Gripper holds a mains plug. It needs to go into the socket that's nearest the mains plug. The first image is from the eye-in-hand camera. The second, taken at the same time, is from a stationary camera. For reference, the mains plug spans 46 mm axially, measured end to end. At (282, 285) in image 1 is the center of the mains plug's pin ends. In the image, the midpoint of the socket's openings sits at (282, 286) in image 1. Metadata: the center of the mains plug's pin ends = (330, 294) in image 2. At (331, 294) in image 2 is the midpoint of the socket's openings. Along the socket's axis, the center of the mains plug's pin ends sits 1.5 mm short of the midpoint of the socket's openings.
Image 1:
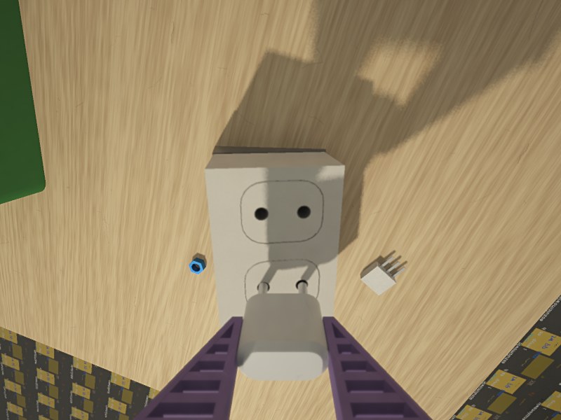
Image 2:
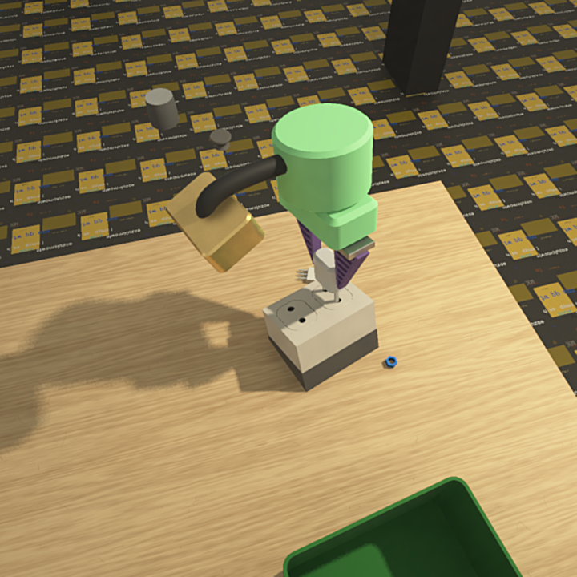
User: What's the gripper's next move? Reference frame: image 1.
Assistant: Swing the mains plug's rear end 7° right, pivoting on its tip. Shift the mains plug 1.4 mm to the far side. Then guide it straight in.

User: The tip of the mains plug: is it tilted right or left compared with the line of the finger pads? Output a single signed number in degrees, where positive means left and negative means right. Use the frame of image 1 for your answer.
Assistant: 0
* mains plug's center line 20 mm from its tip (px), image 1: (282, 313)
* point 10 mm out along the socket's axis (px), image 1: (285, 299)
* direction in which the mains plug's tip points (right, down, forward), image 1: [0.00, -0.36, 0.93]
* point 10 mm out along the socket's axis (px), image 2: (330, 286)
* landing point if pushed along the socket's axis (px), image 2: (330, 295)
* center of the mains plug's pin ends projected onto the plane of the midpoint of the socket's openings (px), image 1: (282, 283)

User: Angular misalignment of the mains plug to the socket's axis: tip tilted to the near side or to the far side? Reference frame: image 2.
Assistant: far side
